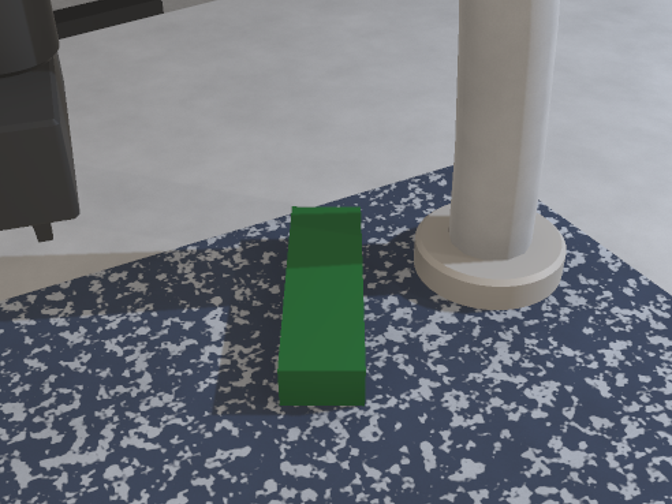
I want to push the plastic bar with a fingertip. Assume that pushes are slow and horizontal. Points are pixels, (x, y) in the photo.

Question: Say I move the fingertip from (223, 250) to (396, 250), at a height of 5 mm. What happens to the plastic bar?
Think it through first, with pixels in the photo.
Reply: In the photo, it goes mostly right.
The center of mass is at (324, 295). Projected to the push's height, it's at (324, 305).
The push's line passes above the center of mass.
Pushing right, above the center of mass, turns it clockwise.
Answer: It slides, and turns clockwise by about 45° (seen from above).
